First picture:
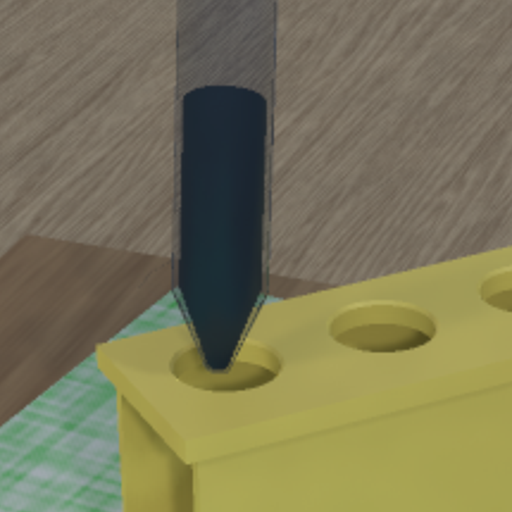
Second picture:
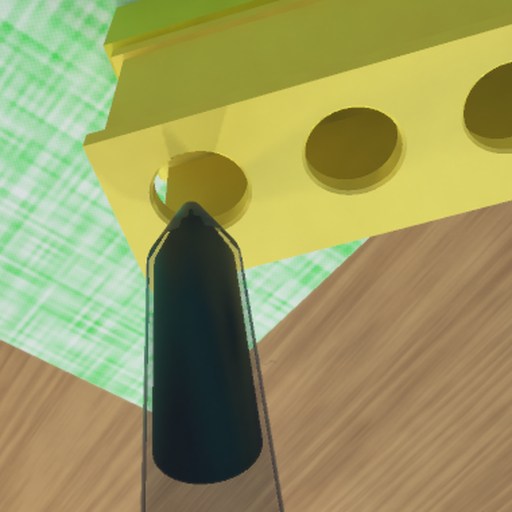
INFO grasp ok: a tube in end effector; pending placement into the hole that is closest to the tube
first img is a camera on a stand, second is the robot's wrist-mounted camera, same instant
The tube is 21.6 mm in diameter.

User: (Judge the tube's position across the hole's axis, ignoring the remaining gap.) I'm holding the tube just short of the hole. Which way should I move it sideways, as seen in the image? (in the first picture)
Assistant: Right.
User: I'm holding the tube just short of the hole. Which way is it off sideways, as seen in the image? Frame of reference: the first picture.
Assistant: Left.
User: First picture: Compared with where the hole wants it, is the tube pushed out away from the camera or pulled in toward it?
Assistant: Pulled in
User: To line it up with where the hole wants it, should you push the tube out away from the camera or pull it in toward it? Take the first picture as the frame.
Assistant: Push out
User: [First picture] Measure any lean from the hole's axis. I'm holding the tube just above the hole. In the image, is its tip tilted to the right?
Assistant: No
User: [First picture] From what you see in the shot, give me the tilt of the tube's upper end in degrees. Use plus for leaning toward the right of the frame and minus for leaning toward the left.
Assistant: 3.7°
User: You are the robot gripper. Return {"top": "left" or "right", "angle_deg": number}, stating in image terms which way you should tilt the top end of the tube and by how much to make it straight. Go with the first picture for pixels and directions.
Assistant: {"top": "left", "angle_deg": 3.7}
